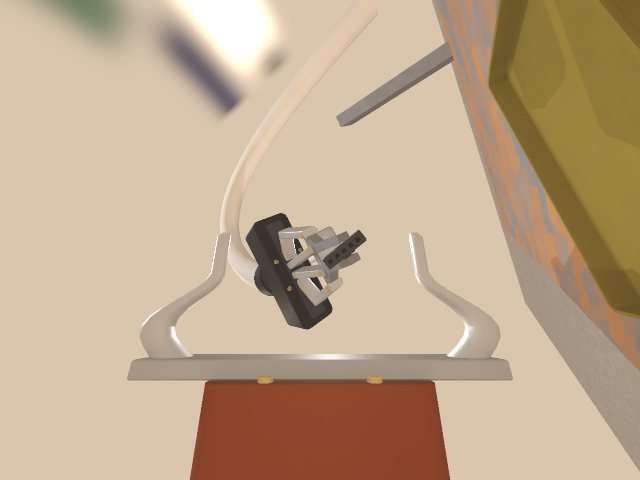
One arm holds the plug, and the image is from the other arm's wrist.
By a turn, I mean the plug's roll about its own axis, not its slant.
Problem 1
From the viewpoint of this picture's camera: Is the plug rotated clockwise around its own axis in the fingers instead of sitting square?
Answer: No
